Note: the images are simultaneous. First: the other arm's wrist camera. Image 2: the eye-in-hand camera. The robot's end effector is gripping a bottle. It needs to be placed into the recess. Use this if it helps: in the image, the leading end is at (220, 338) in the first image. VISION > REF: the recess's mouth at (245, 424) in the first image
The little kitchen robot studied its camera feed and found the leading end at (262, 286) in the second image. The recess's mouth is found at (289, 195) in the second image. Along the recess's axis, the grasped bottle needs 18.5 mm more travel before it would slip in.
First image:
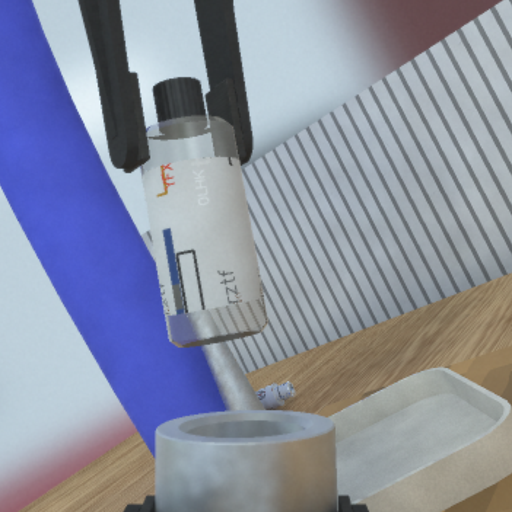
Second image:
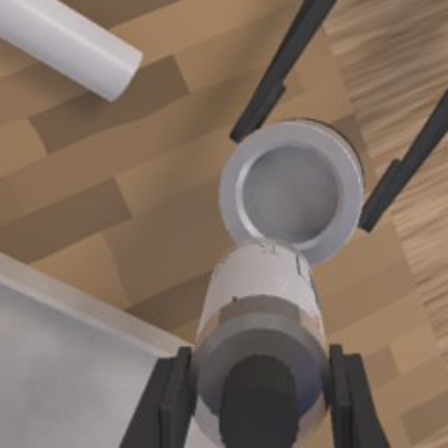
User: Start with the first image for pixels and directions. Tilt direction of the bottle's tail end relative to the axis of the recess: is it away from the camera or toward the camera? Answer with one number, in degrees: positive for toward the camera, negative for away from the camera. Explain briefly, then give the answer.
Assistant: If it were straight, the bottle would be seen about 87° from end-on
It's seen about 86° from end-on
Its tail end leans 87 - 86 = 1° toward the camera, so its leading end points away from the camera
Answer: 1
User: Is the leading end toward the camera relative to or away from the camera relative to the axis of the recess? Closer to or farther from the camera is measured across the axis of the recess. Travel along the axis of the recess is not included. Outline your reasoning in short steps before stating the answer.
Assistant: Leading end at (220, 338), recess at (245, 424)
Gap along the axis ≈ 18.5 mm
Pushed straight in, it lands at (221, 411)
Its miss has a component of 13.9 px away from the camera
Scale that way ≈ 0.7 px/mm
Offset = 13.9 / 0.7 = 19.9 mm
Answer: away
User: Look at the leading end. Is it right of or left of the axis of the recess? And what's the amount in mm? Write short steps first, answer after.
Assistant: Leading end at (220, 338), recess at (245, 424)
Gap along the axis ≈ 18.5 mm
Pushed straight in, it lands at (221, 411)
Its miss has a component of 24.2 px left
Scale that way ≈ 4.11 px/mm
Offset = 24.2 / 4.11 = 5.9 mm
Answer: left, 5.9 mm
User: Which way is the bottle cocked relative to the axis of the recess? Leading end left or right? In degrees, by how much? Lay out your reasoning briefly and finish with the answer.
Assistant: Leading end at (220, 338)
50 mm back along its center line: (188, 154)
If it were straight, that would be at (218, 153)
The difference has a component of 29.5 px left
At about 3.72 px/mm, that's 29.5 / 3.72 = 7.9 mm
Its tail end leans asin(7.9 / 50) = 9° that way, so its leading end points right
Answer: right, 9°
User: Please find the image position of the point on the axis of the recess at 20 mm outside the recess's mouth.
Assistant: (244, 335)
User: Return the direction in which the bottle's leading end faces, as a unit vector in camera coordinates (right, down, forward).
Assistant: [0.18, 0.98, -0.08]
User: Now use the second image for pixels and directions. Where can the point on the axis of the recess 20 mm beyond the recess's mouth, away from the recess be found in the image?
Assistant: (279, 207)
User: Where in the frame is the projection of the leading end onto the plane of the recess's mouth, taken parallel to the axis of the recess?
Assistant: (273, 268)
